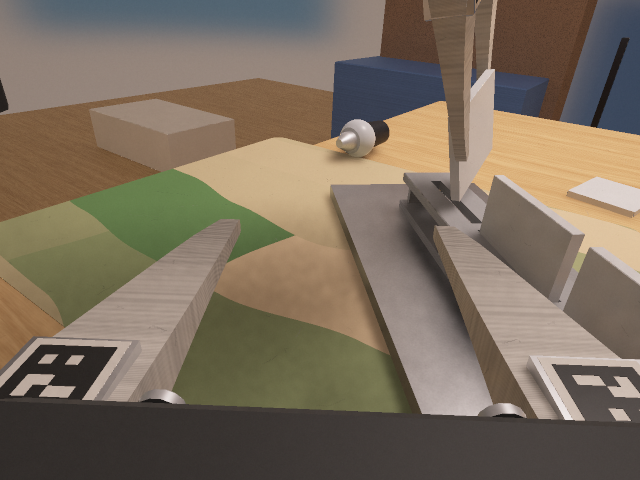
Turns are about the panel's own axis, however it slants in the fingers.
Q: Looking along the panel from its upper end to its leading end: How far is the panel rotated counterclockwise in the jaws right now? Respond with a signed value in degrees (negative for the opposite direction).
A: -9
